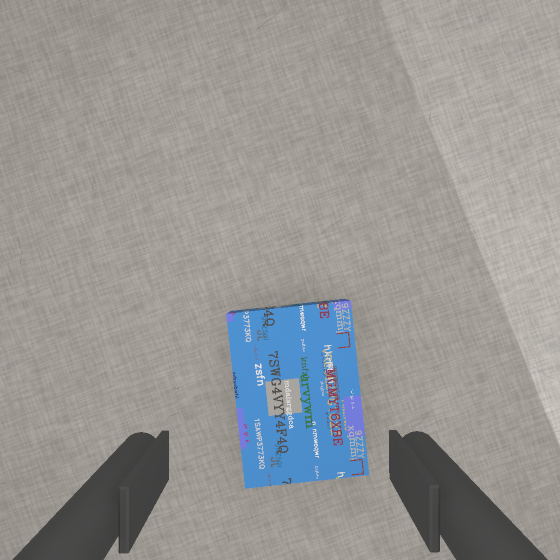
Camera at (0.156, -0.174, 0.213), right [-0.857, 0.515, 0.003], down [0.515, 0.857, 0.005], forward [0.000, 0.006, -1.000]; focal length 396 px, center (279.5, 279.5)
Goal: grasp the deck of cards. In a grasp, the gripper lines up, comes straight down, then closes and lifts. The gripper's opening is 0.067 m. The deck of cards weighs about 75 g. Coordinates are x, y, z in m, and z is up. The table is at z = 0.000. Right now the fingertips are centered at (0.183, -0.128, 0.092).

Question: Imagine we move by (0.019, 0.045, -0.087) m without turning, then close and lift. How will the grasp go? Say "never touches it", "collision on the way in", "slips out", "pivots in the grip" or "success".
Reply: collision on the way in
